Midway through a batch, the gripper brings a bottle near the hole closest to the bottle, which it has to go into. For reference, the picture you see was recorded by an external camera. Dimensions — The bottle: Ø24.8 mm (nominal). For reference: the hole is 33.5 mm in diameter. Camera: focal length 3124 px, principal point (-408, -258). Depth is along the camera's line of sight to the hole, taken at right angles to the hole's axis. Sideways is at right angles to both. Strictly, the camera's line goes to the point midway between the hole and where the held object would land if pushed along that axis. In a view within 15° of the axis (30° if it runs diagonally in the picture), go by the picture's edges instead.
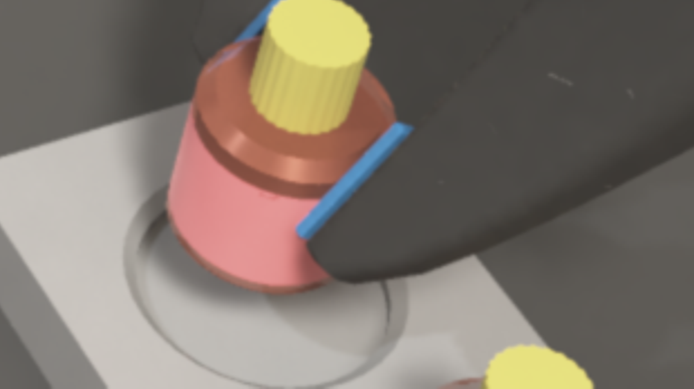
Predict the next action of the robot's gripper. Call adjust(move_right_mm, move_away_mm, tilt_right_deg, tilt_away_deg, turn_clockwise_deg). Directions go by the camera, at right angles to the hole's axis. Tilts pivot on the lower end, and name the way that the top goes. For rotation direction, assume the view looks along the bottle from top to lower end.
adjust(2.3, 1.0, 0, 0, 0)
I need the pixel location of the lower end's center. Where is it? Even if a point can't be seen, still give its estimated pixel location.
(260, 228)
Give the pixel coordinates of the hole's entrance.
(265, 275)
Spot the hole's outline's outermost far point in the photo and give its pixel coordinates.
(291, 187)
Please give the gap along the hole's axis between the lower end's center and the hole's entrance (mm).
9 mm
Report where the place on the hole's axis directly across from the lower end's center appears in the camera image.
(279, 228)
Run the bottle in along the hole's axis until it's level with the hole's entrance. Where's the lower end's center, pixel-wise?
(246, 275)
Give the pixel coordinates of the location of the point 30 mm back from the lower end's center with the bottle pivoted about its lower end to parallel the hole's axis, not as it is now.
(306, 69)
